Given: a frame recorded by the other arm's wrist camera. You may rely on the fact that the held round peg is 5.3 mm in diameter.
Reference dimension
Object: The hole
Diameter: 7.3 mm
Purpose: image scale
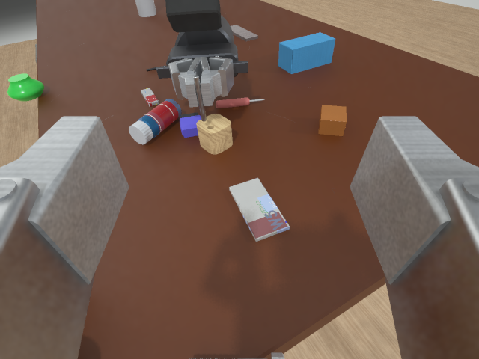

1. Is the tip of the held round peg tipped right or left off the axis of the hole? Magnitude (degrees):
Right, 1.1°

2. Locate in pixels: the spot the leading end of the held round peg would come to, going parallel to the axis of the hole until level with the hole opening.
(205, 127)

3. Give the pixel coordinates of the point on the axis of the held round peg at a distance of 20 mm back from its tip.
(201, 103)

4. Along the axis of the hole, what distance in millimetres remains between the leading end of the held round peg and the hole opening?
8 mm

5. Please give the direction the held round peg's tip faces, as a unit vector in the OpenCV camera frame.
[0.07, 0.71, 0.70]

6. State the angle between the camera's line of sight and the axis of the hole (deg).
56.5°

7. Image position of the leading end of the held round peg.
(204, 120)

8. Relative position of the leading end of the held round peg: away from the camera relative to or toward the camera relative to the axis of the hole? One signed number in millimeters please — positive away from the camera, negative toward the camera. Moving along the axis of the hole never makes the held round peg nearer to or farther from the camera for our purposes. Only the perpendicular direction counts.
2

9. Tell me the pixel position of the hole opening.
(210, 127)

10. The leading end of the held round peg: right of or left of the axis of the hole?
Left
